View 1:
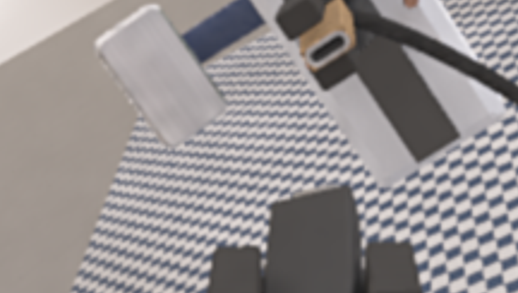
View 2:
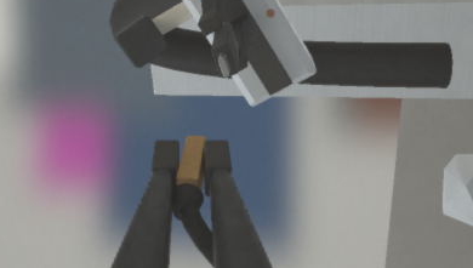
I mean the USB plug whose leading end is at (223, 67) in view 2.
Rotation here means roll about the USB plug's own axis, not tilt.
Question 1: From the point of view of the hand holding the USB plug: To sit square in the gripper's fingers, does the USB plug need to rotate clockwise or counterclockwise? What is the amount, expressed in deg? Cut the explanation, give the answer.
clockwise, 13°
